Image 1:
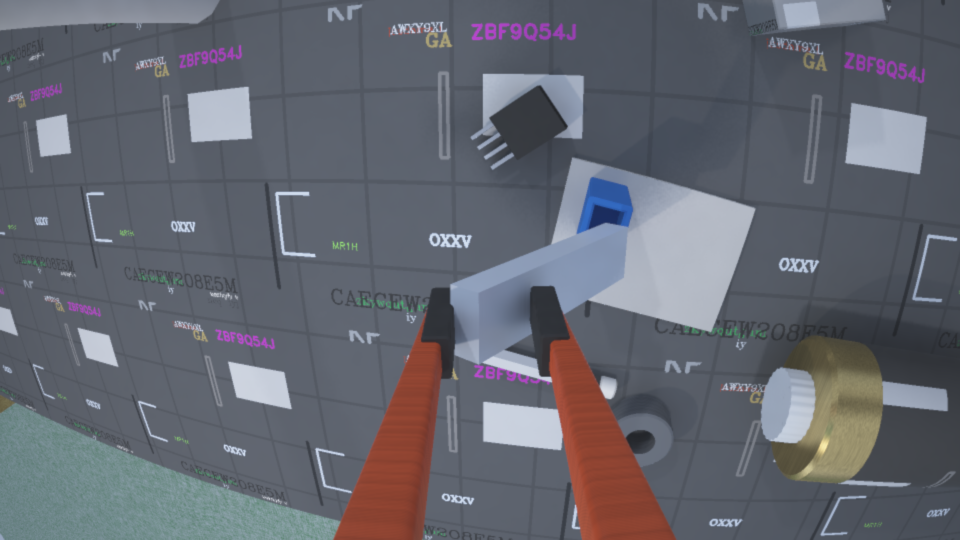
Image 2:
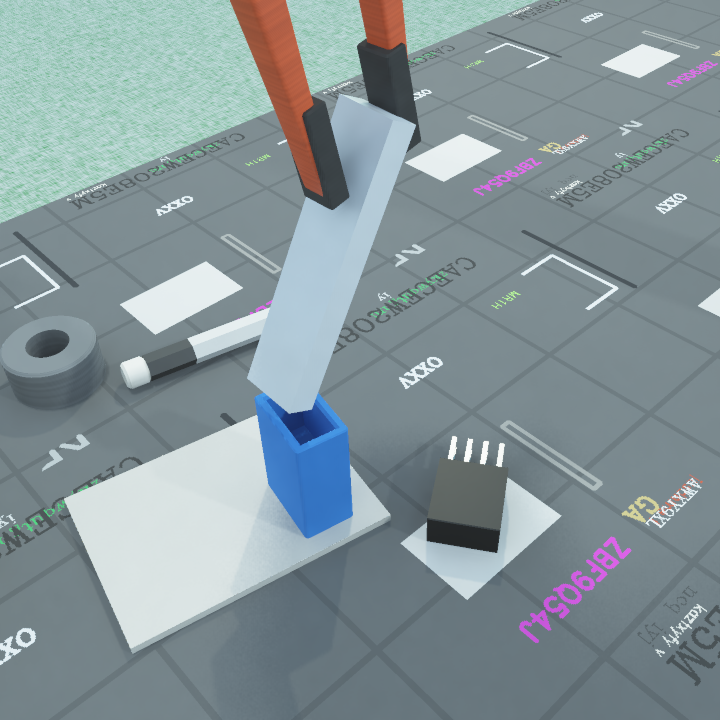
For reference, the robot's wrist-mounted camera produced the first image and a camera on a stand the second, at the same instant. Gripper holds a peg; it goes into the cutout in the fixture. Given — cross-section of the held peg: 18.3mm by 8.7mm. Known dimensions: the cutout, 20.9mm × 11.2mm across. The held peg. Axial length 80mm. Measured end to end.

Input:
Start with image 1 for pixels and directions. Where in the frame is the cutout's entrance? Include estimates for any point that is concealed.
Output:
[602, 235]
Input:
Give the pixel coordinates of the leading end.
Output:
[614, 250]
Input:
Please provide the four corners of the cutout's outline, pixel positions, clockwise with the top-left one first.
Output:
[594, 204], [624, 212], [609, 265], [580, 258]
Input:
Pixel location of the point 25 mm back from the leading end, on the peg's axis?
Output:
[580, 267]
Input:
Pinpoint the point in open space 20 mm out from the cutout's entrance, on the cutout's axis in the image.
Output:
[602, 253]
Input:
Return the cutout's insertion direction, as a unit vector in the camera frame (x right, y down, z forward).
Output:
[0.22, -0.34, 0.91]
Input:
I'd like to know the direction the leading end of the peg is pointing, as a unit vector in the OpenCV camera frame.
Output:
[0.64, -0.24, 0.73]
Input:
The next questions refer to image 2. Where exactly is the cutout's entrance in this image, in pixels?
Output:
[300, 412]
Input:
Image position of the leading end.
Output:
[279, 393]
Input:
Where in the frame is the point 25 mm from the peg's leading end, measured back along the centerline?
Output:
[307, 313]
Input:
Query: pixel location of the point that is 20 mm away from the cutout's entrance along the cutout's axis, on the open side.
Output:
[294, 359]
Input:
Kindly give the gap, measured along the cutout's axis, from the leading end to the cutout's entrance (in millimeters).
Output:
9 mm
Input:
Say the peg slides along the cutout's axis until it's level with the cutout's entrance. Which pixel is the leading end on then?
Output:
[282, 416]
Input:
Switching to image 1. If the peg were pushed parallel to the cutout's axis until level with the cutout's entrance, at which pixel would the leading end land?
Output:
[614, 242]
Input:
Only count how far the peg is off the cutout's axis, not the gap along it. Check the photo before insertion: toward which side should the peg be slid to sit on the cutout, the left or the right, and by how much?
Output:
The left, 4 mm
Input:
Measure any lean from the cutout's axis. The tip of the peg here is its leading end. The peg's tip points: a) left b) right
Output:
b
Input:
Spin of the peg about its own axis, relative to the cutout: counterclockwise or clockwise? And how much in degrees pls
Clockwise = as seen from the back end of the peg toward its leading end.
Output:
Counterclockwise, 12°
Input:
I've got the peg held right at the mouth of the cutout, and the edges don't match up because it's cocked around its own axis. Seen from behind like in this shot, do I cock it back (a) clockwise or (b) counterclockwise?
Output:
a
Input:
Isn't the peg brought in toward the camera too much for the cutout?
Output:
No
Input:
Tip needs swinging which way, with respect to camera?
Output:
Toward the camera.
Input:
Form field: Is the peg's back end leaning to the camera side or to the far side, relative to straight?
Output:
The back end leans 5° to the camera side.
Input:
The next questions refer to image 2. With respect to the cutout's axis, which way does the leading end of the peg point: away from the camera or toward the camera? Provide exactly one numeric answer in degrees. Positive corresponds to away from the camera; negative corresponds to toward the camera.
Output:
-15
